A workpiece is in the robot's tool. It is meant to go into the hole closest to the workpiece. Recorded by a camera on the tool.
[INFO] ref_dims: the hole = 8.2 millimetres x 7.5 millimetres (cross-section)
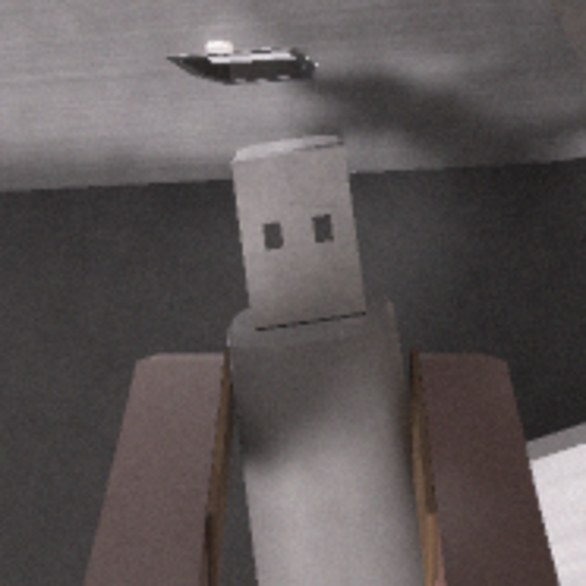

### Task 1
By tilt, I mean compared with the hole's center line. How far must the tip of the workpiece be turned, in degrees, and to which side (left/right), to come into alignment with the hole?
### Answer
9 degrees, right

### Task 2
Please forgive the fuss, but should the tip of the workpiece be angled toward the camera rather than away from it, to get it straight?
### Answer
No

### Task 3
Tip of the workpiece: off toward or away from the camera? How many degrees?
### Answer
Toward, 17°

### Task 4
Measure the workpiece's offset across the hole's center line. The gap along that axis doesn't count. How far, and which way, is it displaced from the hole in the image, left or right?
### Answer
3 mm right

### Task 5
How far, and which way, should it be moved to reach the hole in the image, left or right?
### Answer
3 mm left
